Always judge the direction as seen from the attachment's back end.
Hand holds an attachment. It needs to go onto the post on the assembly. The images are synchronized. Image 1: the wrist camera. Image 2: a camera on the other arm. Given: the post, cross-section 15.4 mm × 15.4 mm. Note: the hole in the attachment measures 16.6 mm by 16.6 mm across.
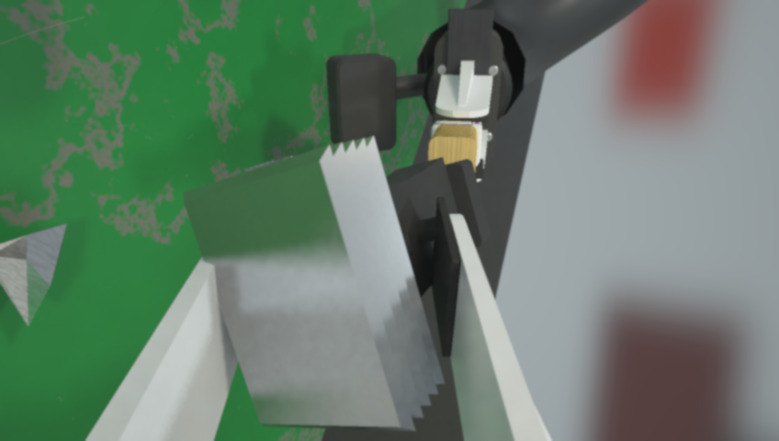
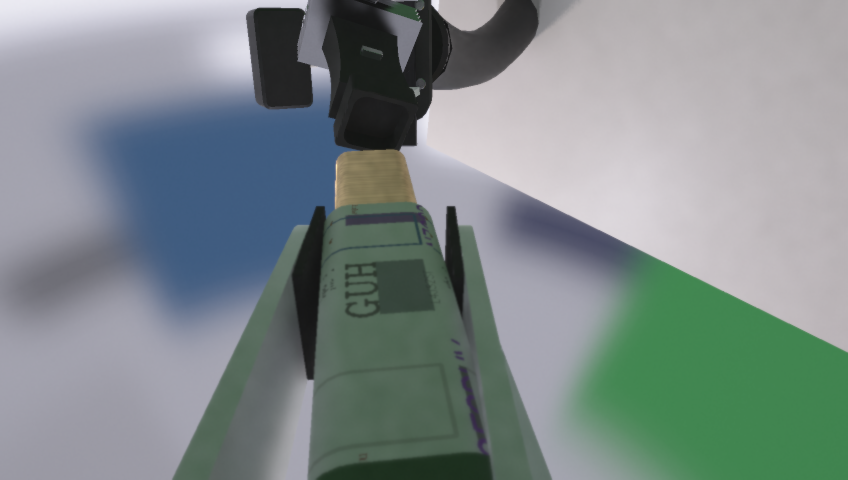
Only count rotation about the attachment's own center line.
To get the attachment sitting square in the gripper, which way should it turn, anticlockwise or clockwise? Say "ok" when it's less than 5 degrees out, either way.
clockwise
